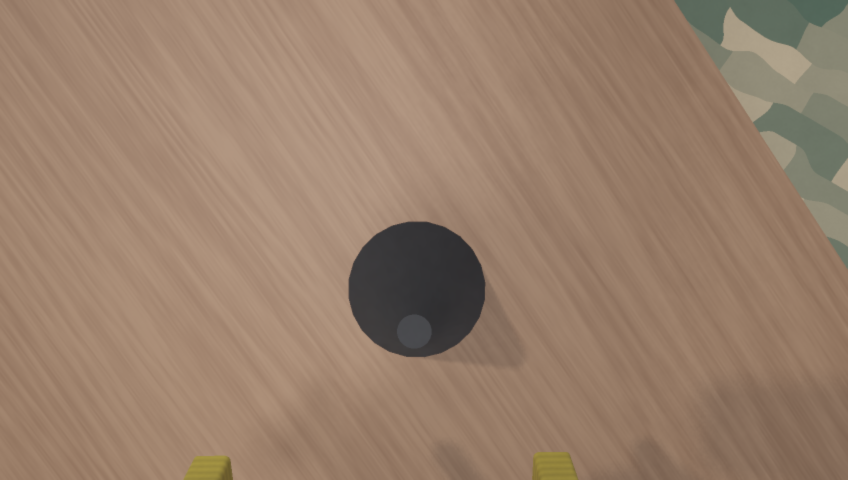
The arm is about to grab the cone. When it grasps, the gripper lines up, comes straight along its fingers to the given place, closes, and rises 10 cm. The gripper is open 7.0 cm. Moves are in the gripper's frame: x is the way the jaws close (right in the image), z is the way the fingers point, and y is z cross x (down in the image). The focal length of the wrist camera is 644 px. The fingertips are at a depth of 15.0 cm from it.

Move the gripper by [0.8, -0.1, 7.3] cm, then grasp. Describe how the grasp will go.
It's held firmly, and lifts cleanly.

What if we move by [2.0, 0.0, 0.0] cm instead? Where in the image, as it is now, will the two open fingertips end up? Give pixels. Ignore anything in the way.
[319, 468] and [619, 465]

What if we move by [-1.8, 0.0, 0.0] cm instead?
[154, 470] and [454, 467]

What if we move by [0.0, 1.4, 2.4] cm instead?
[261, 455] and [515, 453]
